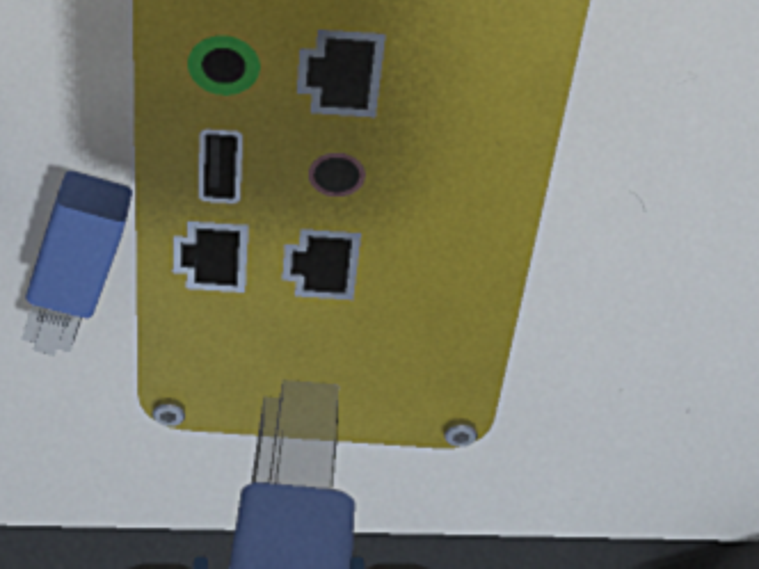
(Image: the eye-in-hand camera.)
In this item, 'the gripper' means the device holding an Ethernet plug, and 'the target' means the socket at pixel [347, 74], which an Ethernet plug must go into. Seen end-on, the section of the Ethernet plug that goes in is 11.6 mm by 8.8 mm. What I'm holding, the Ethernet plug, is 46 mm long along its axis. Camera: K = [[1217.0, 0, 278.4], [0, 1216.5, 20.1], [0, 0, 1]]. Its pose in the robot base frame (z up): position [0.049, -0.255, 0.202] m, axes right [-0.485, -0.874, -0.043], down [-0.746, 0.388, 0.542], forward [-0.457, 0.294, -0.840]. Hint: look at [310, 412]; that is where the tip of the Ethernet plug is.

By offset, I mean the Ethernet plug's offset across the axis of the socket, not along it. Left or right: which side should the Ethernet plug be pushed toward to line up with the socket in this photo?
right
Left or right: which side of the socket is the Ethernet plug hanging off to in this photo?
left
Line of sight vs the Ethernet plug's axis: 52 degrees
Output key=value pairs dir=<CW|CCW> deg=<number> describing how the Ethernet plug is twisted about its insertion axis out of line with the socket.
dir=CCW deg=3
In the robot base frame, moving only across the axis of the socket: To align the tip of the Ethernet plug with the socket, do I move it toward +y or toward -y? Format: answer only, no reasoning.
-y
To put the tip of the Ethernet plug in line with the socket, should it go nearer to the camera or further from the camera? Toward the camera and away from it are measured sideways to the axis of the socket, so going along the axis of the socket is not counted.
Nearer
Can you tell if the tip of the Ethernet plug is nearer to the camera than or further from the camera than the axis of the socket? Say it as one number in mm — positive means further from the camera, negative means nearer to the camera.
18.7
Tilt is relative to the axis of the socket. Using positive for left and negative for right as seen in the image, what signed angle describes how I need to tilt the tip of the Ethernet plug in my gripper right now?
4°
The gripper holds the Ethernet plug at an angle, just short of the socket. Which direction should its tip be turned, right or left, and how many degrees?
Left, 4 degrees
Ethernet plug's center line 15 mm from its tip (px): [297, 526]
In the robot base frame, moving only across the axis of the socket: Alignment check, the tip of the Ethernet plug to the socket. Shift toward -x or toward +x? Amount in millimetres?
+x, 14.5 mm
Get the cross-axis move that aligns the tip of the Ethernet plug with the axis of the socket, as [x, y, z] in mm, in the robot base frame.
[14.5, -12.6, 0.0]
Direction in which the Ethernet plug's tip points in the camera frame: [0.11, -0.56, 0.82]
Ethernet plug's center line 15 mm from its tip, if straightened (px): [307, 525]
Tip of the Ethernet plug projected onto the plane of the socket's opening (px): [316, 176]
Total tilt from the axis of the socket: 4 degrees
